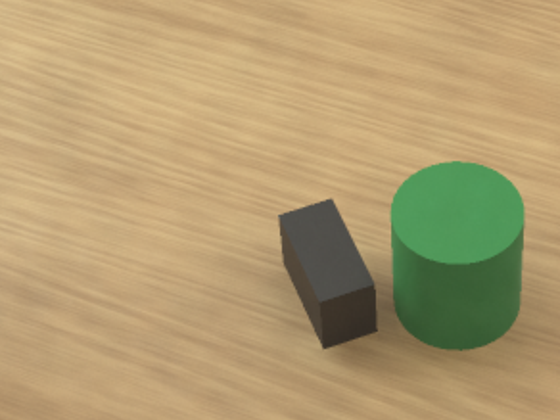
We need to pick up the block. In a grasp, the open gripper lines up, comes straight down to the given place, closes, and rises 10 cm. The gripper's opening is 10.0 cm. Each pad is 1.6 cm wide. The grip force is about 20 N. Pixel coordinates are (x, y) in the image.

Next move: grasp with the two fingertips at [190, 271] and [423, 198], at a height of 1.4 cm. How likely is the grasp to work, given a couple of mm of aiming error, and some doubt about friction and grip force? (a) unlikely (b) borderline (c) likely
c
